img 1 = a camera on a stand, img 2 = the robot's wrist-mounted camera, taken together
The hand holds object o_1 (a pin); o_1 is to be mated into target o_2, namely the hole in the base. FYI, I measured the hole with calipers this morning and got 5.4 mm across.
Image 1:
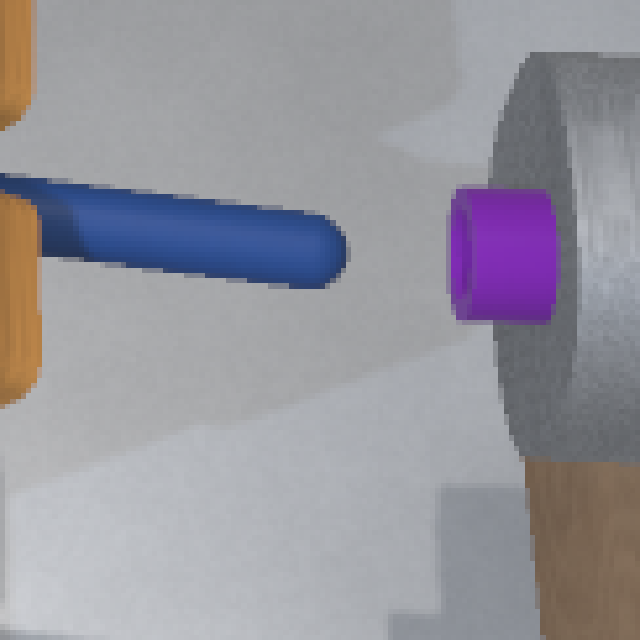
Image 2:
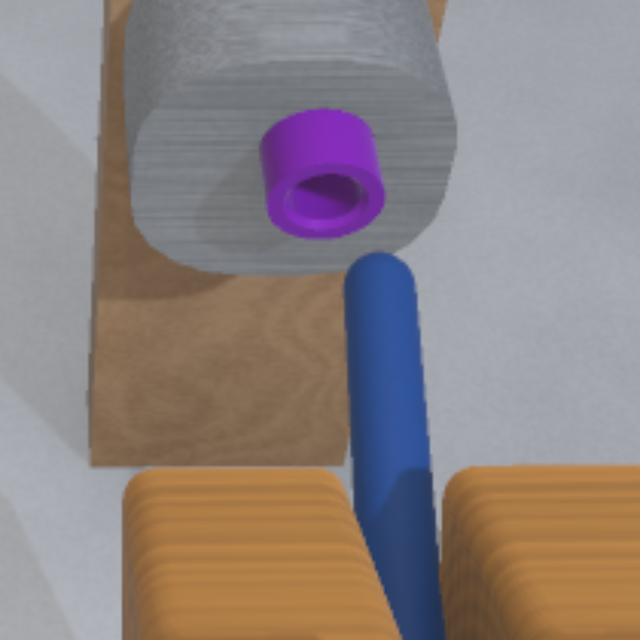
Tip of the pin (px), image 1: (347, 255)
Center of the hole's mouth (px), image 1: (460, 253)
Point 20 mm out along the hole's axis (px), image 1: (156, 242)
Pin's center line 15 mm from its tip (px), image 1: (115, 226)
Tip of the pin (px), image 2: (377, 259)
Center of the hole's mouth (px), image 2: (325, 202)
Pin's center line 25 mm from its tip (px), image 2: (399, 595)
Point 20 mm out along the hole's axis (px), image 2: (365, 436)
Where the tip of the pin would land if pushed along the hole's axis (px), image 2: (360, 170)
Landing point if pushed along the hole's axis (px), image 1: (474, 260)
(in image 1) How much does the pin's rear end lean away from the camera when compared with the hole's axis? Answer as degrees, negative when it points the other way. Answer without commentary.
2.6
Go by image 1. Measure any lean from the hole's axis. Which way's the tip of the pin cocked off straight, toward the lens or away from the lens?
Toward
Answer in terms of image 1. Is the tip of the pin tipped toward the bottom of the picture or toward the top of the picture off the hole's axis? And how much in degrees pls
Down, 5.0°
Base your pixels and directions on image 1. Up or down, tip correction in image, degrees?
Up 5.0°
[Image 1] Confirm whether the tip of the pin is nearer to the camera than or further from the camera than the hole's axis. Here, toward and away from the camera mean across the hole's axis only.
Nearer
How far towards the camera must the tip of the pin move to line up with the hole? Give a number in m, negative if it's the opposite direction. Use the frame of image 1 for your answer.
-0.004
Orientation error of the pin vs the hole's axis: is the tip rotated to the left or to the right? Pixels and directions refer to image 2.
Right
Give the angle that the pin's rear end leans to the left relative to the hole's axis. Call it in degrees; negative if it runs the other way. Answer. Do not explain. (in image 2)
5.5
